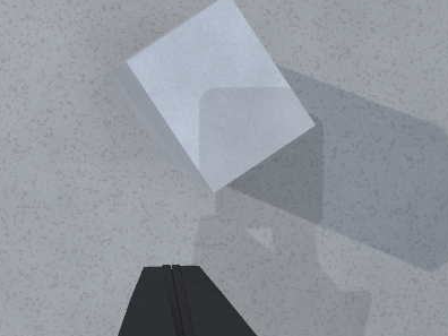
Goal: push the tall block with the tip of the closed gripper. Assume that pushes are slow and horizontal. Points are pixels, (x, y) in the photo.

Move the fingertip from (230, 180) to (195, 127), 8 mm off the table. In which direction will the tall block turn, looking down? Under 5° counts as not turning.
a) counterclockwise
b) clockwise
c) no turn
c
